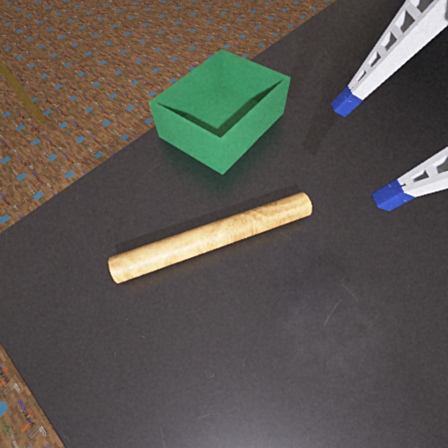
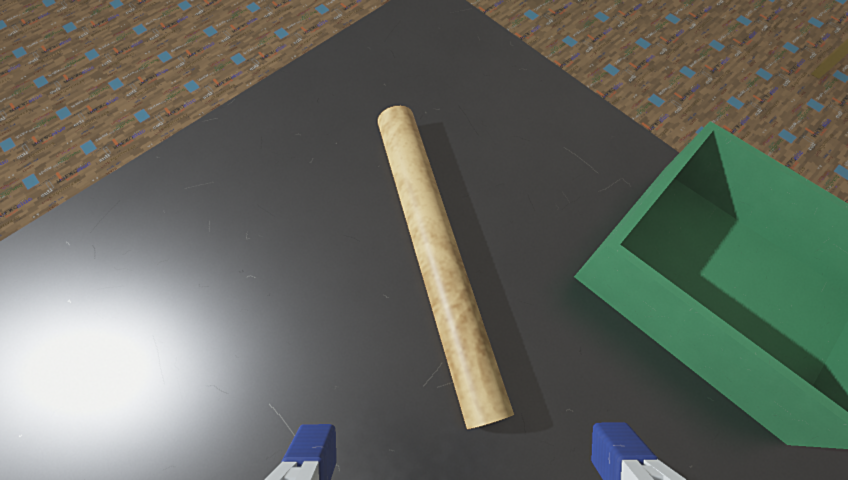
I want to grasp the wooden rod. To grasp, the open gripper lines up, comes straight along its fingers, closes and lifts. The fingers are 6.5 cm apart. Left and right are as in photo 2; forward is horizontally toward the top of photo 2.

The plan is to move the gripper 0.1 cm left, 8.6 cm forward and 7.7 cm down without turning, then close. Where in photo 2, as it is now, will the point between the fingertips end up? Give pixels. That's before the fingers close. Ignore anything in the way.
(442, 248)

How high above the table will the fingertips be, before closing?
2.1 cm

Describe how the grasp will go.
It slips out of the fingers as they lift.

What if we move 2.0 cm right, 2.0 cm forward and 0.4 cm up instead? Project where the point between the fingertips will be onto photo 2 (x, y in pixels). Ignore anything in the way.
(536, 360)

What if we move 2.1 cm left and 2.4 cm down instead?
(390, 439)

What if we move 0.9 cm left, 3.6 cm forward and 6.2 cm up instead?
(428, 197)

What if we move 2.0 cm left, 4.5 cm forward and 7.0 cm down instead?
(402, 324)

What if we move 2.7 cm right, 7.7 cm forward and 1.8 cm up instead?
(553, 150)

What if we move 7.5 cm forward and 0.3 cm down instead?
(454, 193)
